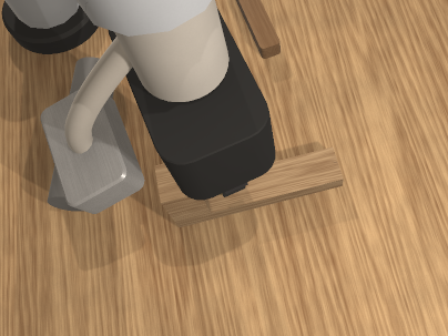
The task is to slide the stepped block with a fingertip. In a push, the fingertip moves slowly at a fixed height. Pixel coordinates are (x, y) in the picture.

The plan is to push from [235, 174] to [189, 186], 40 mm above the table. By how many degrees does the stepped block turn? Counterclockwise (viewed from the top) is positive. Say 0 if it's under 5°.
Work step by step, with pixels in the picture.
In the picture, it goes mostly left.
The center of mass is at [230, 188]. Projected to the push's height, it's at [226, 178].
The push's line passes through the center of mass.
Pushing left, through the center of mass, slides it with almost no turn.
Answer: 0
